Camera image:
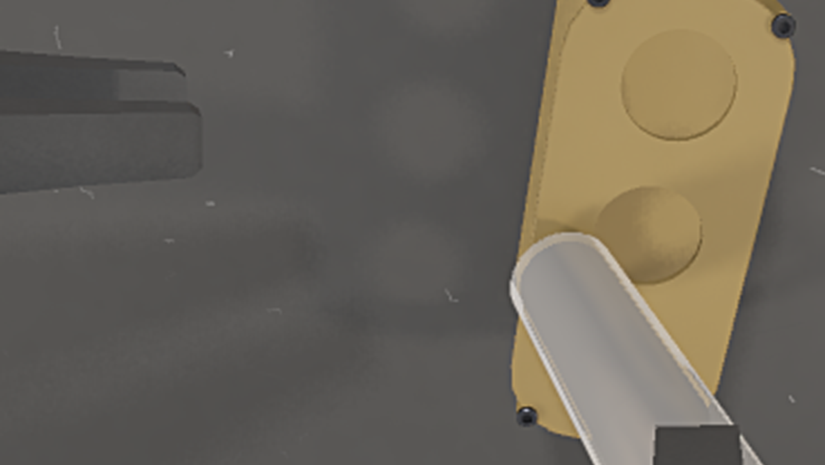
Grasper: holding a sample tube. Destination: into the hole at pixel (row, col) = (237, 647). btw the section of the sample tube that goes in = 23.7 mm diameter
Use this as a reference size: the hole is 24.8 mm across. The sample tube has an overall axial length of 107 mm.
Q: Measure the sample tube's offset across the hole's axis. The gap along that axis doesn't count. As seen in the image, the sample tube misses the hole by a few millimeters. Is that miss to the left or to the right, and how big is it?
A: To the left, 20.0 mm
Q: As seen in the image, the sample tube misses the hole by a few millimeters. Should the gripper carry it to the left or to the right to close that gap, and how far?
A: To the right, 20.0 mm
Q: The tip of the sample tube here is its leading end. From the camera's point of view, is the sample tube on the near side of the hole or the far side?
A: The far side.
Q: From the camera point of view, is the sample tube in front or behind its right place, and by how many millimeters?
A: Behind, 5.3 mm
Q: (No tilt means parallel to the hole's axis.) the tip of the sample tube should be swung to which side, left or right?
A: right
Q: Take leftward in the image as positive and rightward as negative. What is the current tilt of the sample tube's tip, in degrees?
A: 15°
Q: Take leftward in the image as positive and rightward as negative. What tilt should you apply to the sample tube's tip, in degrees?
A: -15°
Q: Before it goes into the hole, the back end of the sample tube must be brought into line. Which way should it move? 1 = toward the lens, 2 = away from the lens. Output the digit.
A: 1
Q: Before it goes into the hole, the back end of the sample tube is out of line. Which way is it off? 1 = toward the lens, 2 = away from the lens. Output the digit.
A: 2
